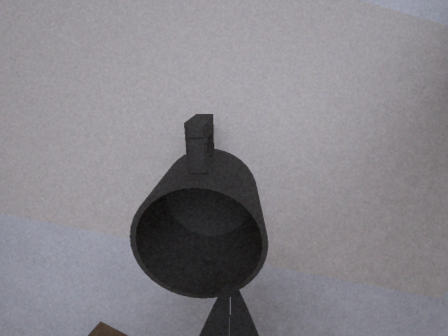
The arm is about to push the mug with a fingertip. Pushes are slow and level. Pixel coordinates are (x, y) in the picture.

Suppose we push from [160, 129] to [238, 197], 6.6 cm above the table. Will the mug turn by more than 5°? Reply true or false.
true
